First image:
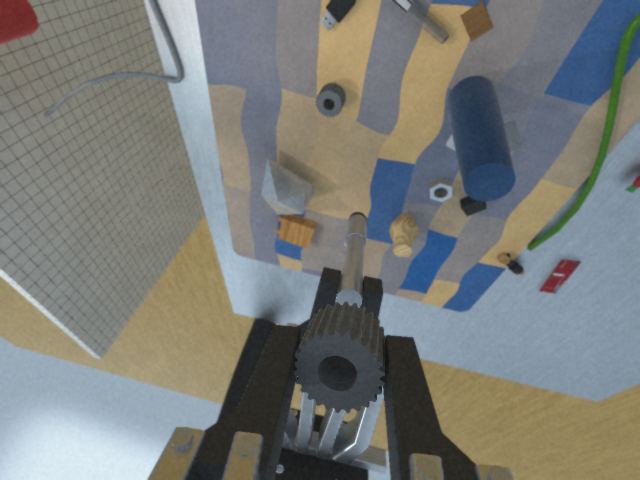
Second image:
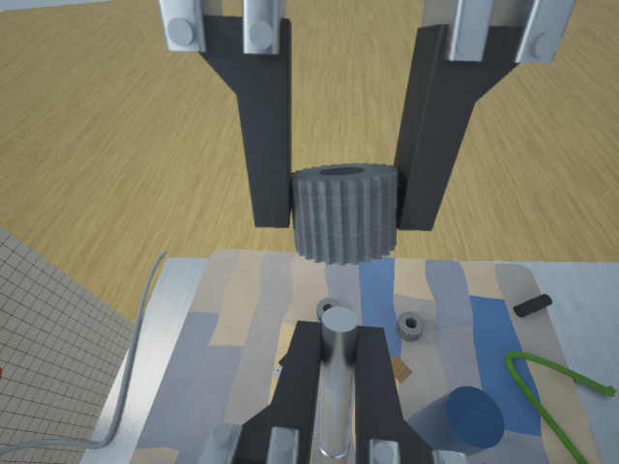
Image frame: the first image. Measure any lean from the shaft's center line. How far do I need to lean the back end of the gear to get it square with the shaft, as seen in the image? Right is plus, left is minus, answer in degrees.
4°
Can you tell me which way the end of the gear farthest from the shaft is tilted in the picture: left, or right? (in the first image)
Left
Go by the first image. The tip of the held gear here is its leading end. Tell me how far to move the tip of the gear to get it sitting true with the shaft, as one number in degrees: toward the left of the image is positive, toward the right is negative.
4°
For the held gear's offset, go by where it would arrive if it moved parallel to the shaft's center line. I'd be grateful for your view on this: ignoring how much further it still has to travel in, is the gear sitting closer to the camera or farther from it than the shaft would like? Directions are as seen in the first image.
closer
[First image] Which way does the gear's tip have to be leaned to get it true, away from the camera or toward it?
Toward
